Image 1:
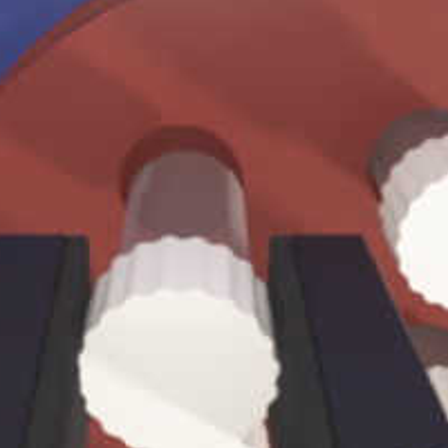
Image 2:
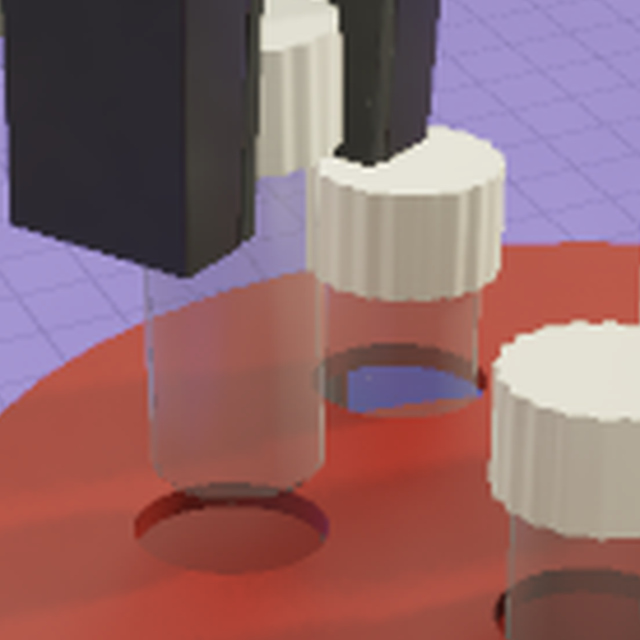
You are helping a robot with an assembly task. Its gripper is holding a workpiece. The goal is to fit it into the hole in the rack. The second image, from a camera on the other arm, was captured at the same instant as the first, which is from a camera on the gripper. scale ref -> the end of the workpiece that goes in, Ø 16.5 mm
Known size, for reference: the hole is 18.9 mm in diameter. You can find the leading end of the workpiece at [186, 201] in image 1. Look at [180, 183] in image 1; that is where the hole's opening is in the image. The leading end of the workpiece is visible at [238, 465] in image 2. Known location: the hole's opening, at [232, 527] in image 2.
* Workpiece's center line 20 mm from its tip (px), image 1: [183, 263]
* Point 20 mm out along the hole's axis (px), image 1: [180, 242]
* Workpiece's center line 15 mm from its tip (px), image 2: [234, 325]
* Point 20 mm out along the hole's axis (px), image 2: [232, 340]
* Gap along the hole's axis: 6.5 mm
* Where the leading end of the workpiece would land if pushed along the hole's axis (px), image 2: [238, 524]
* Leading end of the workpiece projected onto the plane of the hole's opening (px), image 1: [186, 184]

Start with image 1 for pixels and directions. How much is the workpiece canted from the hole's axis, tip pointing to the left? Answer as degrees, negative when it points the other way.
-1
